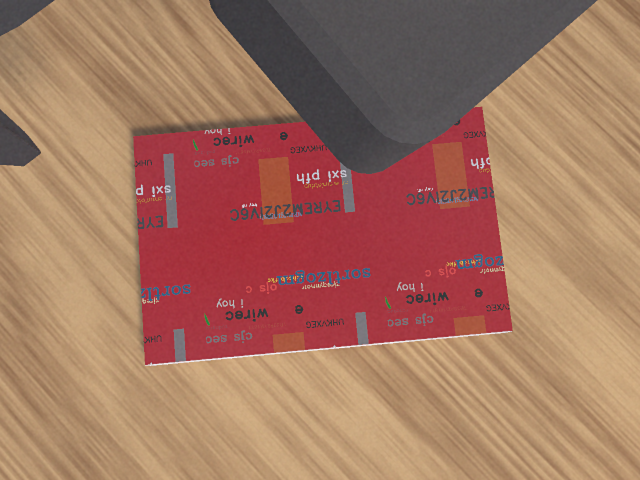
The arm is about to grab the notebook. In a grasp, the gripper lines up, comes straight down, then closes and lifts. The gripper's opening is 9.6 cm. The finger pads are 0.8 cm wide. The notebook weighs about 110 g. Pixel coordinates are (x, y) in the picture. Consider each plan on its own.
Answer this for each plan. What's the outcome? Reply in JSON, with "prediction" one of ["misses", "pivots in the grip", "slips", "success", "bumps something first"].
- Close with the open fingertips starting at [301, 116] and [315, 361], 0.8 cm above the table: {"prediction": "success"}
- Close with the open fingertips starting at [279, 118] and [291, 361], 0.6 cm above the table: {"prediction": "success"}
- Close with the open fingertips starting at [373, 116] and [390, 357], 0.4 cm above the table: {"prediction": "success"}
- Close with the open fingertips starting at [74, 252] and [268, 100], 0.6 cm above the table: {"prediction": "slips"}
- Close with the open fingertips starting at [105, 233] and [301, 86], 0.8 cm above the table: {"prediction": "slips"}
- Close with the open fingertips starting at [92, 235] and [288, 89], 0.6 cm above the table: {"prediction": "slips"}
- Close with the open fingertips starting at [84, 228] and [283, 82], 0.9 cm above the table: {"prediction": "slips"}
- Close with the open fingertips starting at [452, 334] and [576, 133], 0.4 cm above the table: {"prediction": "bumps something first"}
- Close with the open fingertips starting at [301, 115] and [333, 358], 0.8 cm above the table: {"prediction": "success"}
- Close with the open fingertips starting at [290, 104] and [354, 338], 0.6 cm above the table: {"prediction": "bumps something first"}
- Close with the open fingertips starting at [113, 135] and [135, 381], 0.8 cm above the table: {"prediction": "misses"}
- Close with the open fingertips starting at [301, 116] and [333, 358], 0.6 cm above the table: {"prediction": "success"}
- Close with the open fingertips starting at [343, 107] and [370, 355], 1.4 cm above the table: {"prediction": "misses"}
